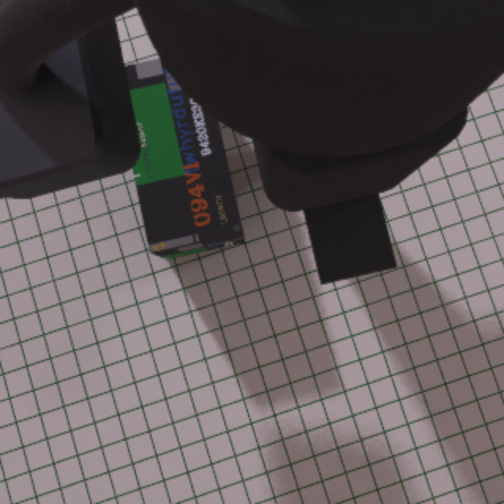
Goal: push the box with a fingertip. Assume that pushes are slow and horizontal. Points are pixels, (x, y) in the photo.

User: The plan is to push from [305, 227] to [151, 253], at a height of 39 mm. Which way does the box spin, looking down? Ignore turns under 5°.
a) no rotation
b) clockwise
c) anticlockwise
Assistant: b
